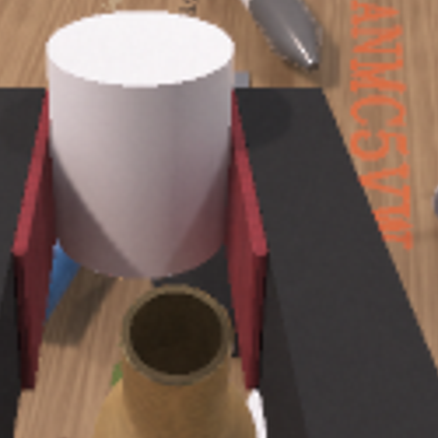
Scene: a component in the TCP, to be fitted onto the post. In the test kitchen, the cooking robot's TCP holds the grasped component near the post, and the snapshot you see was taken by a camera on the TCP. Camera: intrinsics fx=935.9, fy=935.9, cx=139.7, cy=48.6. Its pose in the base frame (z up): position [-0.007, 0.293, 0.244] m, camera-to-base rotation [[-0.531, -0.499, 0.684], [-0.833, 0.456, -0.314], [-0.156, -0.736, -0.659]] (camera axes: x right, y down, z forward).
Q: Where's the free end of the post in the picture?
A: (176, 332)

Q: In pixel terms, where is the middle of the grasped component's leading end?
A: (140, 227)

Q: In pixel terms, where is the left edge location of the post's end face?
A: (119, 332)

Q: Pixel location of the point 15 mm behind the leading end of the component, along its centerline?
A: (140, 111)

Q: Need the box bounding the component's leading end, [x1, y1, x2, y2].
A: [55, 183, 225, 280]

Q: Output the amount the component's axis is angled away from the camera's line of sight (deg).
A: 56

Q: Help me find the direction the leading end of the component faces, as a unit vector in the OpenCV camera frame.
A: [0.00, 0.92, 0.40]

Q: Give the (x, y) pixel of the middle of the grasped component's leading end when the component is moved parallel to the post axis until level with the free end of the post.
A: (142, 295)

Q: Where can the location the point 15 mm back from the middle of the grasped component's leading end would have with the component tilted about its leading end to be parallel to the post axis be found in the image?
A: (137, 138)

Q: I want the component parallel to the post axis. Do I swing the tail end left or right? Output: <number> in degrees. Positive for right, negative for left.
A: -1

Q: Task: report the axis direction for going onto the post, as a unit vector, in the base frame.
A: [0.07, 0.12, -0.99]

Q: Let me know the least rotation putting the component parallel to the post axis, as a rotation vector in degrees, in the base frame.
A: [-11, -14, -2]

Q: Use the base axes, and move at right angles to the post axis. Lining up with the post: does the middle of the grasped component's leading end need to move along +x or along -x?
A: -x

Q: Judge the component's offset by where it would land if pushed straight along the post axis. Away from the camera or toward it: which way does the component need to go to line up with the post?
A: toward

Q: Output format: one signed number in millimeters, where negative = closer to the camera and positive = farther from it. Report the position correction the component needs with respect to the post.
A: -5.3

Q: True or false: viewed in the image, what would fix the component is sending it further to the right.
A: True

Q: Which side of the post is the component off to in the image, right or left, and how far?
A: Left, 4.0 mm

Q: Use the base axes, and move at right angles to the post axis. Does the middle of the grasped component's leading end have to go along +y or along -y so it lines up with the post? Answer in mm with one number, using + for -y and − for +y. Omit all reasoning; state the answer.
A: 0.5

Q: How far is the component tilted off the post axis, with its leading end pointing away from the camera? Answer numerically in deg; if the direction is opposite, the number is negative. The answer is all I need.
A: -18

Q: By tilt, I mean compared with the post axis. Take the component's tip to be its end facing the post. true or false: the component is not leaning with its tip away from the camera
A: true

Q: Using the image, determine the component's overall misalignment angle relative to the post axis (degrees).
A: 18
